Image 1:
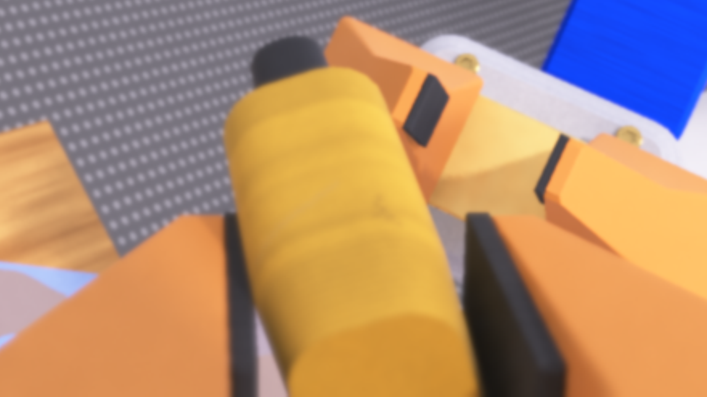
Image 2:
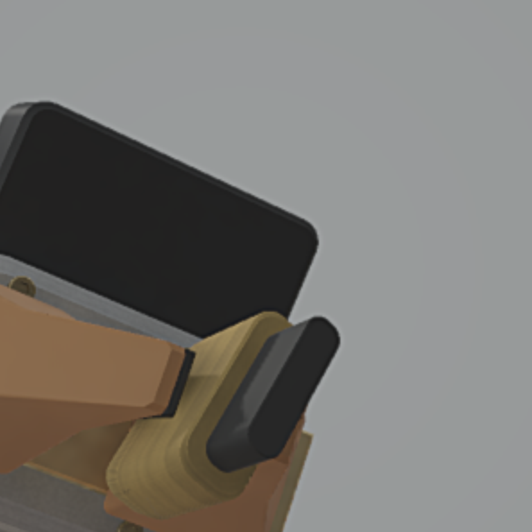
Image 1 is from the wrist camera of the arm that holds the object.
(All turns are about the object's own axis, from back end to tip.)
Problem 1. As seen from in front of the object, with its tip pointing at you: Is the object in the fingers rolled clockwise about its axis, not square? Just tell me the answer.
Yes

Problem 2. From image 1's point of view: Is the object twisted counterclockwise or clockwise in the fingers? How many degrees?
17° counterclockwise
